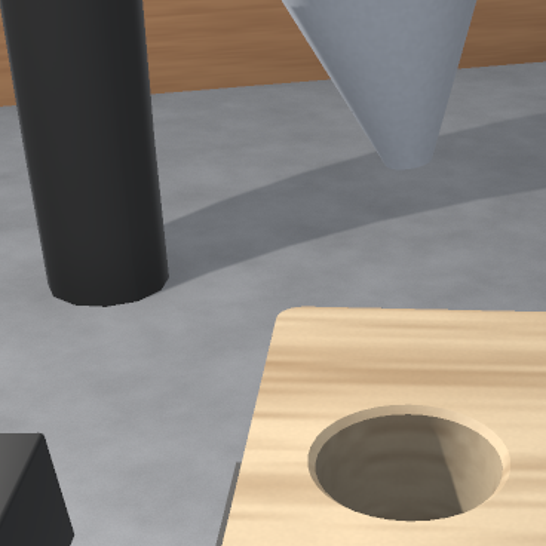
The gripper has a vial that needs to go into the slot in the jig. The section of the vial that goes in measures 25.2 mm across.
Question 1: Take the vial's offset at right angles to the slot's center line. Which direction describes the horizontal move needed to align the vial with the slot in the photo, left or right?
Right
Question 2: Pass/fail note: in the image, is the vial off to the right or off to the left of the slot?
Off to the left
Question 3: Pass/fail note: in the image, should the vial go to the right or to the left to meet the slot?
To the right
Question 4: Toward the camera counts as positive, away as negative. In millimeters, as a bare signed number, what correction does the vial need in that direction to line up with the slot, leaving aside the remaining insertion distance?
5.3
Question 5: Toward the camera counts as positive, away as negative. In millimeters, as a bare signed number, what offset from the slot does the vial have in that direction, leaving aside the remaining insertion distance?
-5.3
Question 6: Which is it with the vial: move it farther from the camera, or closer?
Move it closer to the camera, 5.3 mm.
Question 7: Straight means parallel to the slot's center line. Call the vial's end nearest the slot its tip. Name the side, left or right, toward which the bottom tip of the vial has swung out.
right
